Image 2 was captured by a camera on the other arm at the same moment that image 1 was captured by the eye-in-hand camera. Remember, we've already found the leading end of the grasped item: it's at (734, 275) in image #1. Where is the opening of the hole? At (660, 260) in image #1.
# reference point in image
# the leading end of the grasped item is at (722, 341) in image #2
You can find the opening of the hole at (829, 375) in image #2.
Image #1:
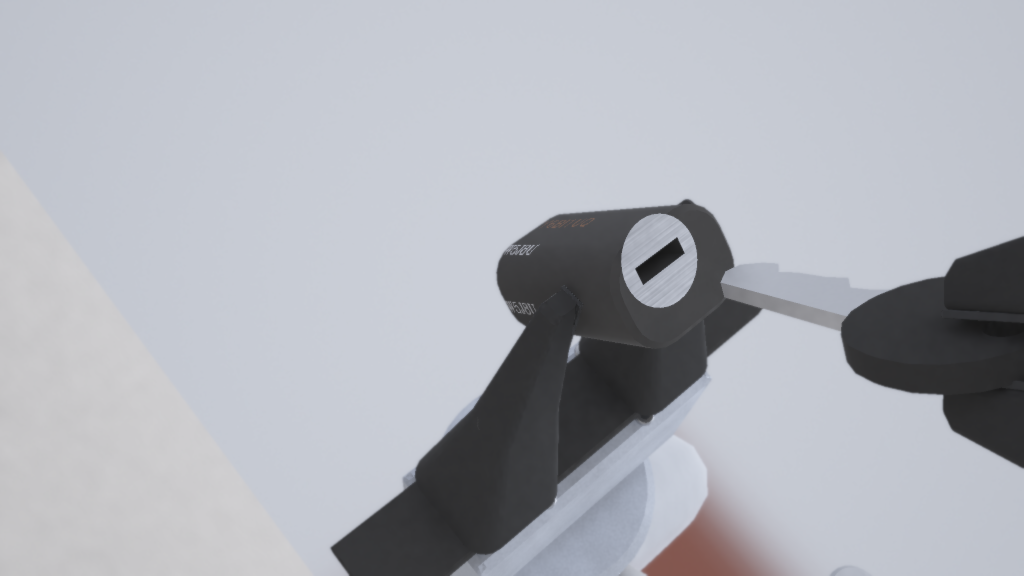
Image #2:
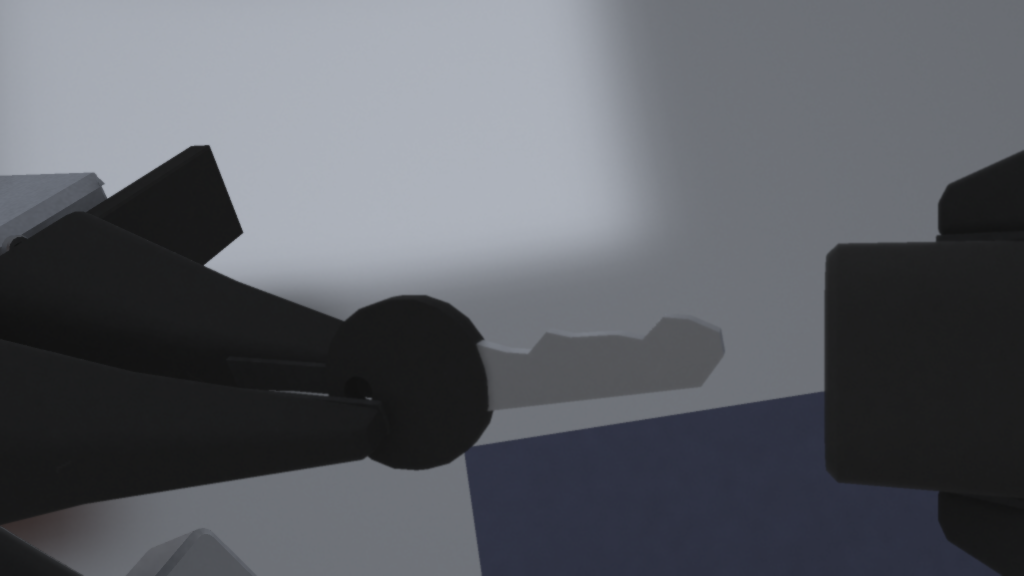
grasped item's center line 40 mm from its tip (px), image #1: (961, 331)
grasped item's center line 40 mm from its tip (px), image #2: (401, 383)
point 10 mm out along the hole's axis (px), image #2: (736, 371)
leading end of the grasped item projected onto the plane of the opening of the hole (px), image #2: (827, 344)
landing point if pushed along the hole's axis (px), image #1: (687, 273)
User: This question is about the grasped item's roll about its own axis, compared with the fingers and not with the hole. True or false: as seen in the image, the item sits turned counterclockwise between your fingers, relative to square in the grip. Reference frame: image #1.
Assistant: True
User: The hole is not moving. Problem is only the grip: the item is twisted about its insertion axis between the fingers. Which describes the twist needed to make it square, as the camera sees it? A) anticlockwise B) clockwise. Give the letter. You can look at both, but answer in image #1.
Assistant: B
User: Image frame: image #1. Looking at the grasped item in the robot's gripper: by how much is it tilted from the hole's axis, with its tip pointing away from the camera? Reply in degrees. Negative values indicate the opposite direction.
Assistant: 6
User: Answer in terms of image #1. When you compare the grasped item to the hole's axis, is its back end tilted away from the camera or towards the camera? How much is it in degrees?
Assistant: towards, 6°
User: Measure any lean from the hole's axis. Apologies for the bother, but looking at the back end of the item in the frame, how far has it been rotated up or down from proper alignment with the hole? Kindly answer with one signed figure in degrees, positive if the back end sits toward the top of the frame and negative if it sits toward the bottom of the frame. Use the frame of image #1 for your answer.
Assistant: -7°
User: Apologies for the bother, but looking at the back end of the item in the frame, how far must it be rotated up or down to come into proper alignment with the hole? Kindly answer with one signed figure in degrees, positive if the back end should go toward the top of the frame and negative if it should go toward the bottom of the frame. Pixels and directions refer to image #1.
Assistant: +7°
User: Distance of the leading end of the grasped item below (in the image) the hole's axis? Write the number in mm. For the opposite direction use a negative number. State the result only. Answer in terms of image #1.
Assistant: 1.9
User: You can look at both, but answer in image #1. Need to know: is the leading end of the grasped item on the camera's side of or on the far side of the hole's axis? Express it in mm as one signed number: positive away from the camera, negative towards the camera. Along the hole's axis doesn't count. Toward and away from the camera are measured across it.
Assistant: 5.6
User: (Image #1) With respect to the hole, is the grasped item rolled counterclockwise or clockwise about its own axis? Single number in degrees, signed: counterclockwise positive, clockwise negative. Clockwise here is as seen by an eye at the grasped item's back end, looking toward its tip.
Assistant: -9
